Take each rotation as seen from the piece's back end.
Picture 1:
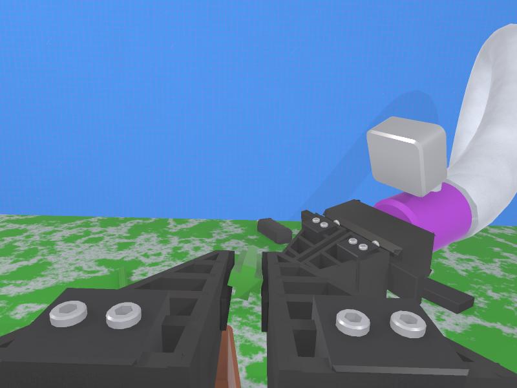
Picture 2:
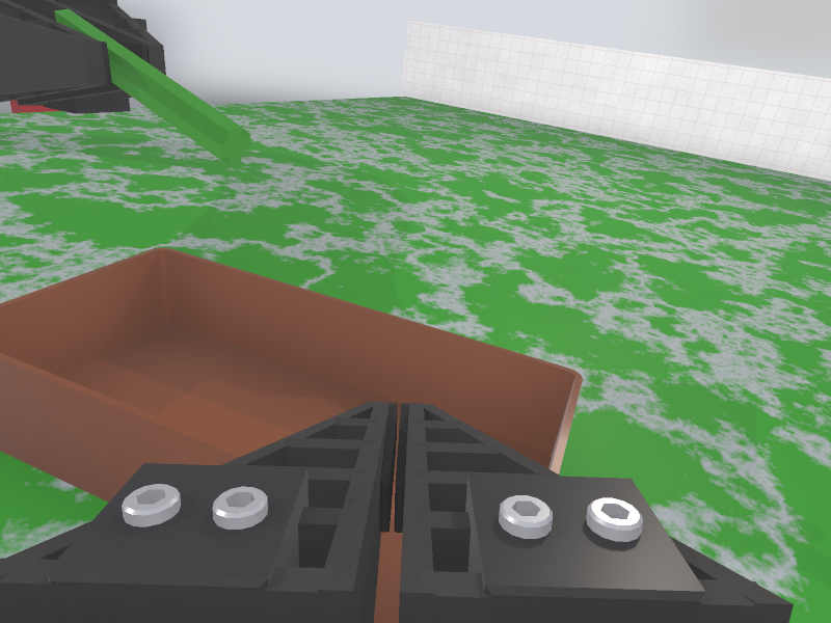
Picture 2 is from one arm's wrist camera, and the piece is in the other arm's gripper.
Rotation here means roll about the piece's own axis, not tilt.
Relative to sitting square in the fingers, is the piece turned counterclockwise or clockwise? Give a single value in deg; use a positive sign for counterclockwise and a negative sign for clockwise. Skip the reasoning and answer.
-13

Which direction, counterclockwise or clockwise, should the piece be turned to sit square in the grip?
Counterclockwise
